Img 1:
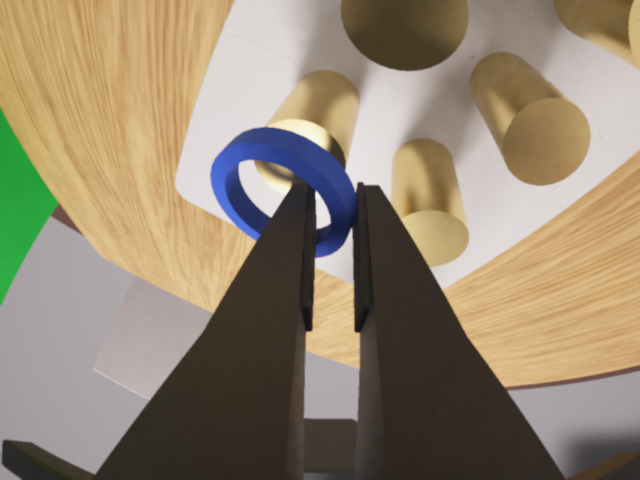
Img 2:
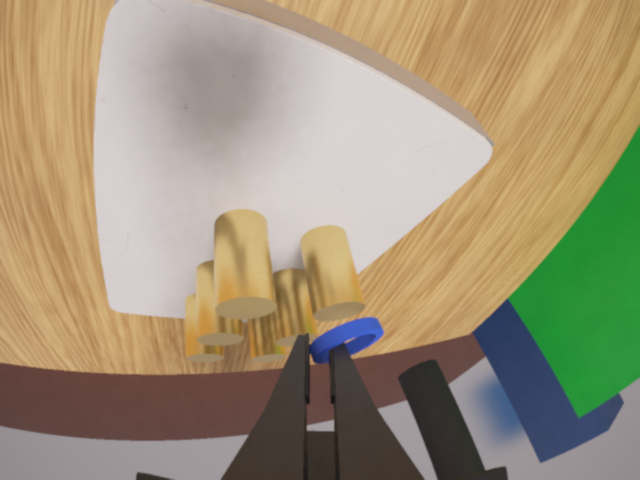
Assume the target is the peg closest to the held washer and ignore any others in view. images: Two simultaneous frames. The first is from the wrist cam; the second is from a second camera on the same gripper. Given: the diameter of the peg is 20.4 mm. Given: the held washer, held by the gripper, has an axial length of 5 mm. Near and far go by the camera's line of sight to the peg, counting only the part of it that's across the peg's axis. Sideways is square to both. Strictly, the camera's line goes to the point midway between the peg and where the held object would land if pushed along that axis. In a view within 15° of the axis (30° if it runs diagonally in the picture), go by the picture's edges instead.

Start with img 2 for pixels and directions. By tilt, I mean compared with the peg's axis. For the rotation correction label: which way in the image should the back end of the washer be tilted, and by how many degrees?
Left, 11°

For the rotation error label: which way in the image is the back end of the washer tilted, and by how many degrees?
Right, 11°

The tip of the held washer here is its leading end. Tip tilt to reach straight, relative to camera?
3° toward the camera.
